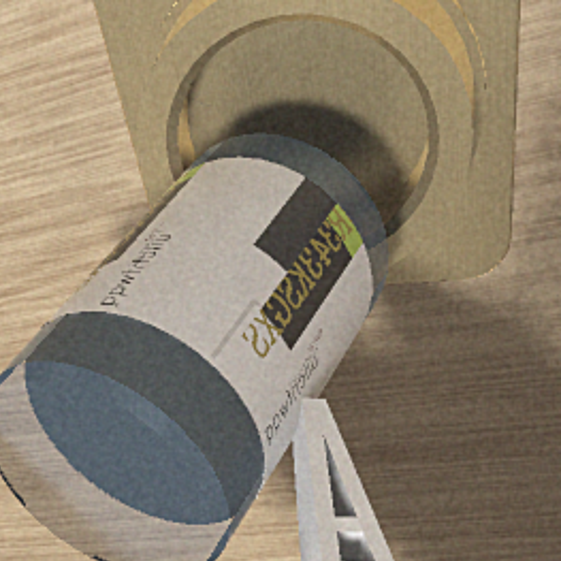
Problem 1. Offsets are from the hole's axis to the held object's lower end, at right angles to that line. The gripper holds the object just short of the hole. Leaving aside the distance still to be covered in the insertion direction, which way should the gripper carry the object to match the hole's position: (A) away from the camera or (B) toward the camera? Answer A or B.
B
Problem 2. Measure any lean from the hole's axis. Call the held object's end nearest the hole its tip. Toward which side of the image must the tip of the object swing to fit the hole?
Left
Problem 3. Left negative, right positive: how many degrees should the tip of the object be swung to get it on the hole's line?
-15°
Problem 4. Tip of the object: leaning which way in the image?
Right
